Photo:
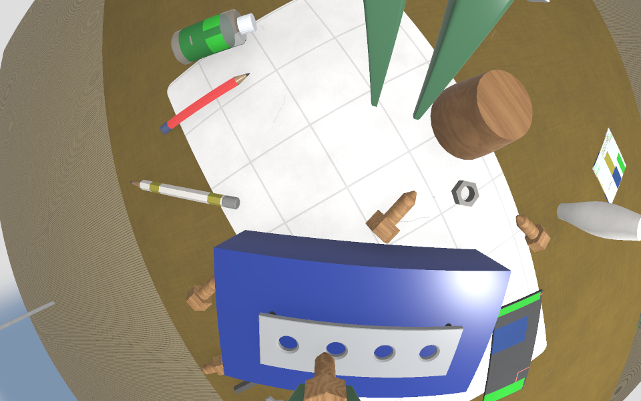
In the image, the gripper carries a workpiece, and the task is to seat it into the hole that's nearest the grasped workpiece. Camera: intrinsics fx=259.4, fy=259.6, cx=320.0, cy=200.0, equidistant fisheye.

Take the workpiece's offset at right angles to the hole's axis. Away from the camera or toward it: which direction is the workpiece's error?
Away from the camera.

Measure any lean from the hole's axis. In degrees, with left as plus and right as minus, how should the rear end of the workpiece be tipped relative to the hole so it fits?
+5°

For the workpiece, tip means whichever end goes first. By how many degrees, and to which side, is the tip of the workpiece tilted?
5° to the left

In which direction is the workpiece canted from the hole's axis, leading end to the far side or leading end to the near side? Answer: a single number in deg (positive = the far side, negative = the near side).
-2

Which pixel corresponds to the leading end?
(324, 353)

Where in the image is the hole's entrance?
(335, 350)

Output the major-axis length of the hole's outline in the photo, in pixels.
20

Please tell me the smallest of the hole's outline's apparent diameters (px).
15

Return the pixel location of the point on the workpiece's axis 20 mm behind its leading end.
(325, 375)

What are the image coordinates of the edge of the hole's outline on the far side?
(334, 358)

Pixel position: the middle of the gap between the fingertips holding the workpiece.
(325, 388)

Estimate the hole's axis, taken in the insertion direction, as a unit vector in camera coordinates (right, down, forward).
[0.09, -0.09, 0.99]

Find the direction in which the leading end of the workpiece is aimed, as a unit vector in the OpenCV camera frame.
[0.01, -0.14, 0.99]

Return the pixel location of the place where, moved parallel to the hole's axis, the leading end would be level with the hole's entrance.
(324, 353)

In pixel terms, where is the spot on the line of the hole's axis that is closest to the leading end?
(335, 351)
